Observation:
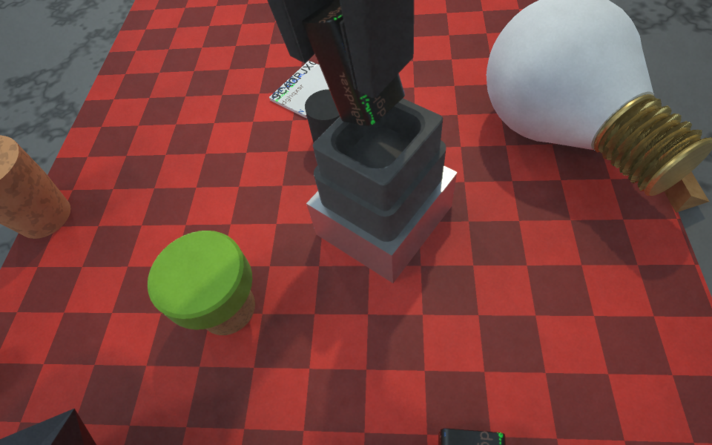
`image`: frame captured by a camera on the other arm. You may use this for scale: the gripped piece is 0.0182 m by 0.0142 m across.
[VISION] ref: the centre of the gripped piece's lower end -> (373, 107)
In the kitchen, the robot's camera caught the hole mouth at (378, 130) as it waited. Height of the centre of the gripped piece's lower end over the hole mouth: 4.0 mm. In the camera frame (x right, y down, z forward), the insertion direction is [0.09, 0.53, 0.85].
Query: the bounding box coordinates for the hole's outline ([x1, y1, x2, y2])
[334, 99, 421, 165]
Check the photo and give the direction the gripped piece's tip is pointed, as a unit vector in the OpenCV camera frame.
[0.32, 0.71, 0.63]
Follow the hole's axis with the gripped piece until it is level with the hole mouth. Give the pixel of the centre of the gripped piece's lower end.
(374, 117)
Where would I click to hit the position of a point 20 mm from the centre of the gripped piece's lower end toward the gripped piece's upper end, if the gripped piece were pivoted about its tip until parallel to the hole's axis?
(369, 53)
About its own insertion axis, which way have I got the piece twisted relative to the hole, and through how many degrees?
Clockwise, through 3 degrees.
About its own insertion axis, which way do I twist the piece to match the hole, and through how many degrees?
Counterclockwise, through 3 degrees.
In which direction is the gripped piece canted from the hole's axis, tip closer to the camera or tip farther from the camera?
Closer
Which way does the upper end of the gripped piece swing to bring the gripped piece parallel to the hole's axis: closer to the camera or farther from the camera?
Closer
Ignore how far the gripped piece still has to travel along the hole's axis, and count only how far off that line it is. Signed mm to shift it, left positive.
-0.9 mm
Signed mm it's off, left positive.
0.9 mm
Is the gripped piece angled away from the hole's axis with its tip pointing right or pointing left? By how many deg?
14° right
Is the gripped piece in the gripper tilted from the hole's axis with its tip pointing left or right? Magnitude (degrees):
14° right
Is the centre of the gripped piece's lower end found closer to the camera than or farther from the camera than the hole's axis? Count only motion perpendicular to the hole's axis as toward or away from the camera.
Farther
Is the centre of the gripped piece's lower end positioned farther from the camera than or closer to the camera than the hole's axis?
Farther
